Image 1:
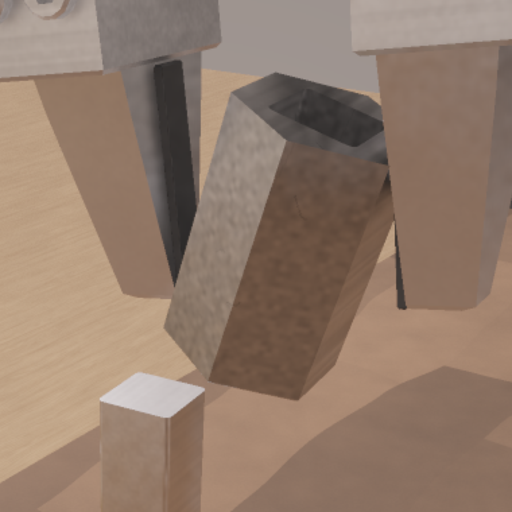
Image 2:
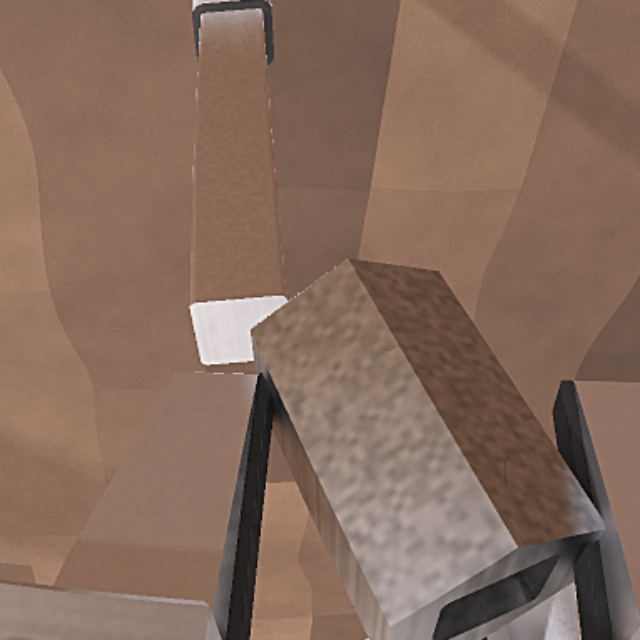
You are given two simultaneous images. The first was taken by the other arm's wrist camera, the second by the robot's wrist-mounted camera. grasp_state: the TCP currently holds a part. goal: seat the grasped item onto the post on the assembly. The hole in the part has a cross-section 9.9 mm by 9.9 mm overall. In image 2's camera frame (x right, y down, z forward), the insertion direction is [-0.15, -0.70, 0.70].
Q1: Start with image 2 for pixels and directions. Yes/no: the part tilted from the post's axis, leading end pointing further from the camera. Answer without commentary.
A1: No
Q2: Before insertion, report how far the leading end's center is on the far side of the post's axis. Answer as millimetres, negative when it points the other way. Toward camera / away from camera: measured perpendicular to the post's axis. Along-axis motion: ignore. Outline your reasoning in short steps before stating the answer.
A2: Image 2: leading end at (345,333), post at (242,331)
Image 1: leading end at (249,349), post at (152,394)
Let g be the gap along the axis, d the offset away from image 2's camera, and s the offset to the right in image 2
s ≈ 9.8 mm
In image 2 it looks 0.7 mm out along the axis: 0.75 g + 0.66 d - 0.05 s = 0.7
In image 1 it looks 5.3 mm out along the axis: 0.91 g - 0.37 d - 0.2 s = 5.3
Solving: g = 6.0 mm, d = -5.0 mm
=> -5.0
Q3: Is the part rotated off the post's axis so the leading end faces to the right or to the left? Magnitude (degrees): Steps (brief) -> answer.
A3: Leading end at (345,333)
20 mm back along its center line: (444,514)
If it were straight, that would be at (376,527)
The difference has a component of 70.6 px to the right
At about 12.71 px/mm, that's 70.6 / 12.71 = 5.6 mm
Its rear end leans asin(5.6 / 20) = 16° that way, so its leading end points to the left
=> 16° left
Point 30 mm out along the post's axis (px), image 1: (156,134)
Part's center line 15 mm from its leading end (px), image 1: (289,234)
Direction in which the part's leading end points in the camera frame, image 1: [-0.24, 0.75, 0.62]
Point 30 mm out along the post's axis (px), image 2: (261,612)
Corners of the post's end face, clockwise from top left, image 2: (188,303), (286,294), (292,357), (202,365)
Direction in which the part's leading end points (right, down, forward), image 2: [-0.41, -0.68, 0.61]
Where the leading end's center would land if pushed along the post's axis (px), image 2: (338,287)
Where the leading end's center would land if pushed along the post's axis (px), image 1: (246,396)
